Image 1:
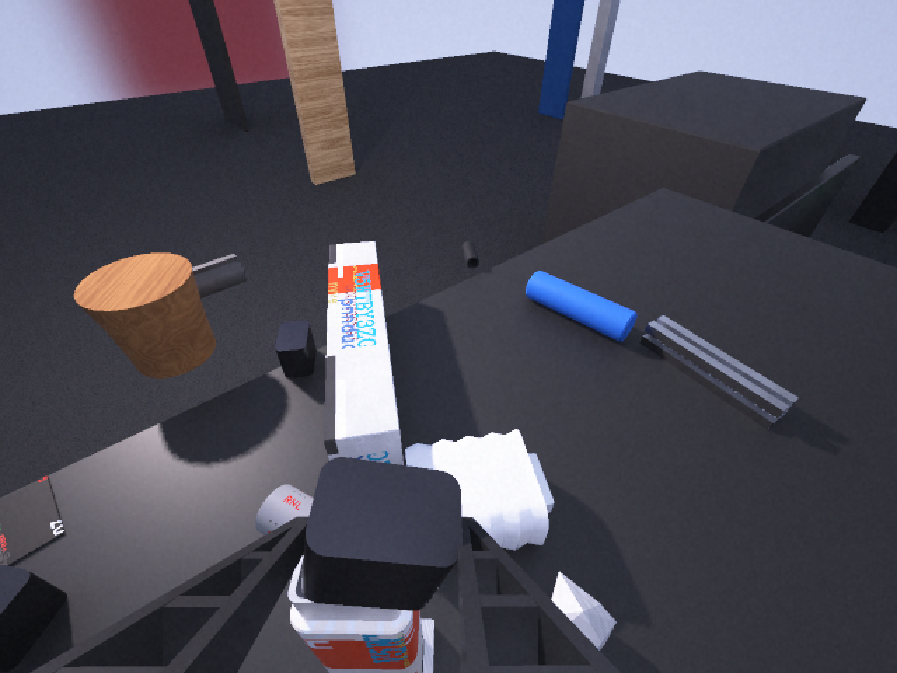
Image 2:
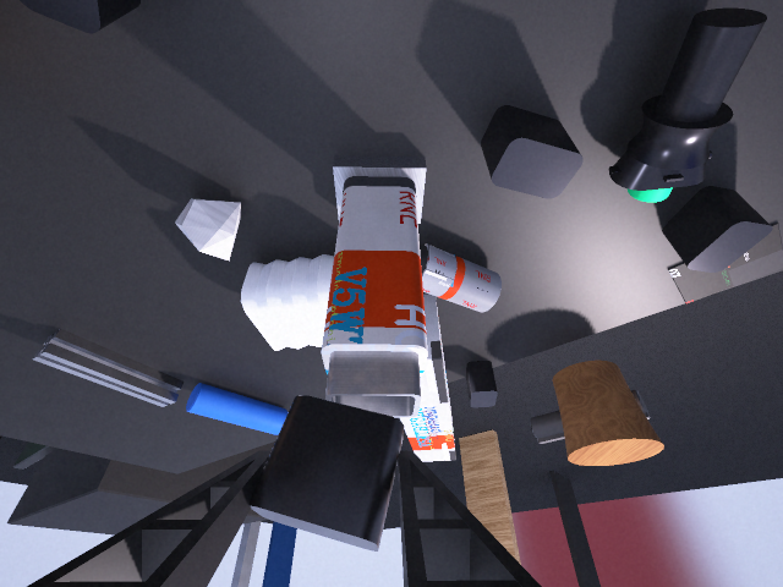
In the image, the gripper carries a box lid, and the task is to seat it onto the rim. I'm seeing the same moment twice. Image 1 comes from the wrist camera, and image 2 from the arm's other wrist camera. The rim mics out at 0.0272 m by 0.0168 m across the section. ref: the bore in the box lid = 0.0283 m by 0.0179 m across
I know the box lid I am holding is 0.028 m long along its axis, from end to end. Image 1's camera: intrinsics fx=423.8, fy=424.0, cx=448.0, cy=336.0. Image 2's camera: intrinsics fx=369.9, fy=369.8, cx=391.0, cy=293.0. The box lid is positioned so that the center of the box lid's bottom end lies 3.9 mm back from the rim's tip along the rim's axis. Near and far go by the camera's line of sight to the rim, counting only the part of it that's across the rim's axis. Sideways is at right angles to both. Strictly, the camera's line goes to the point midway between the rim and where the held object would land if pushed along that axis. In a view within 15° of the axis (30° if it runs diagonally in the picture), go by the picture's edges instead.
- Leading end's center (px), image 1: (371, 559)
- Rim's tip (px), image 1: (347, 566)
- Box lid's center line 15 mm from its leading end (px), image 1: (380, 534)
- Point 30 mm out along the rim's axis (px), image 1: (326, 511)
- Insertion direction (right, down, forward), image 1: [-0.01, 0.75, 0.66]
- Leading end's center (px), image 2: (350, 419)
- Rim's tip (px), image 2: (373, 406)
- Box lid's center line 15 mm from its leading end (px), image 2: (332, 474)
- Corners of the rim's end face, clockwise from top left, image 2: (324, 393), (422, 394), (417, 417), (330, 417)
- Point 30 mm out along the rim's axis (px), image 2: (370, 525)
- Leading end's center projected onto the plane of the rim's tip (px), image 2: (351, 406)
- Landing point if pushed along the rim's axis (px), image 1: (373, 565)

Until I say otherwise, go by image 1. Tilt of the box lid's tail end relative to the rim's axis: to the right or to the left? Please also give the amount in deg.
13° right

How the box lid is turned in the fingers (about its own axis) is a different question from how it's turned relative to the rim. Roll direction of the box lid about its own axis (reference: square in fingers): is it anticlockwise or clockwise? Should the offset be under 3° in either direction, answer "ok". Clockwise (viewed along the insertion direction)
ok
